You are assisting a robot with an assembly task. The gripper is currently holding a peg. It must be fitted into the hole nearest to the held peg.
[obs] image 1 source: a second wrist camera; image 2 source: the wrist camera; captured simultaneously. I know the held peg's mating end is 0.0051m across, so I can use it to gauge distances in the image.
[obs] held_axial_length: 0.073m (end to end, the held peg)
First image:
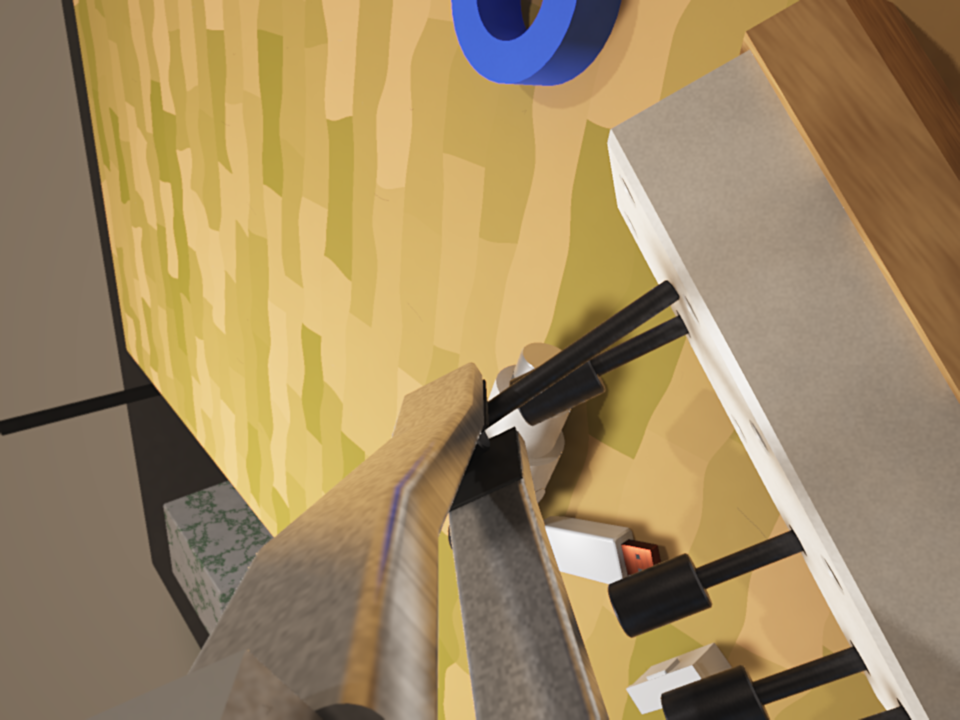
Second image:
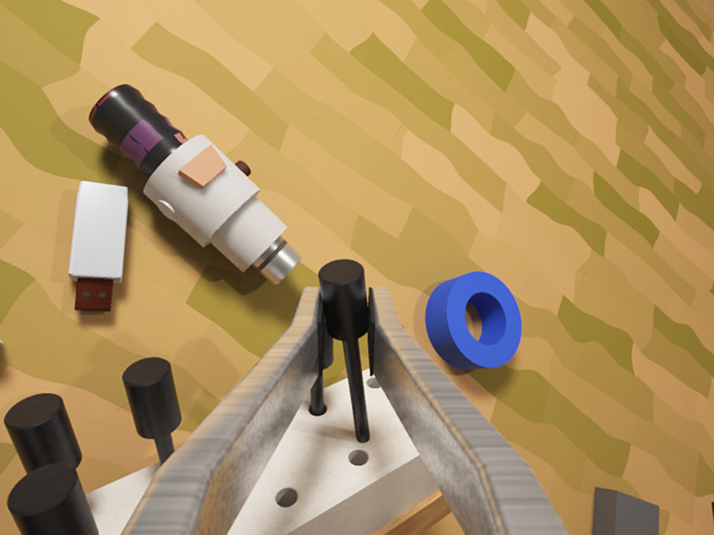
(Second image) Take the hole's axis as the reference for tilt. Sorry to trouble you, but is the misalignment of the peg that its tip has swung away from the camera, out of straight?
Yes
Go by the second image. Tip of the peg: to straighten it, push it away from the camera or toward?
Toward
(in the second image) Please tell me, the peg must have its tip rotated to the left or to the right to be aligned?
To the left.
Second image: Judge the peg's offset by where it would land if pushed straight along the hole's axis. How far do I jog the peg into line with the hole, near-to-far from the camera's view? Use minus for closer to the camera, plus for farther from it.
-8.2 mm
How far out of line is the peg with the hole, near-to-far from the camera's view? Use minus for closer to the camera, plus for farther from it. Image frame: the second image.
+8.2 mm
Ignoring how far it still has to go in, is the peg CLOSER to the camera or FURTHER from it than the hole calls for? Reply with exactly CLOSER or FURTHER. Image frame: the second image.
FURTHER
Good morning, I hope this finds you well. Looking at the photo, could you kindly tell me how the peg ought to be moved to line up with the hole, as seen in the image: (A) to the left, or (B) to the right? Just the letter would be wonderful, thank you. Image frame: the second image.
A
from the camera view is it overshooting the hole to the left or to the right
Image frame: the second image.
to the right
